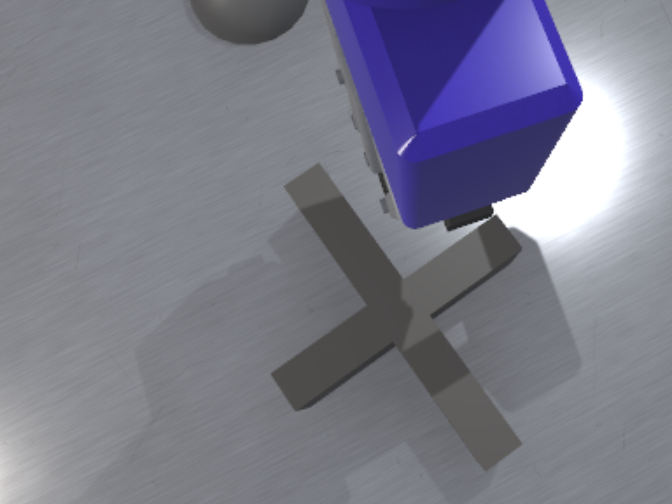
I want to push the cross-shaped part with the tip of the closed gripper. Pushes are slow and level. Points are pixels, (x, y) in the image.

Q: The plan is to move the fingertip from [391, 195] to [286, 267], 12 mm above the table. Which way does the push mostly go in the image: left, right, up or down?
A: left

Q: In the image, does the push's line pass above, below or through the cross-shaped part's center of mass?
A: Above it

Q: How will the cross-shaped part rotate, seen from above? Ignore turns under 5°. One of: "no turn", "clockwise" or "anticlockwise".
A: anticlockwise
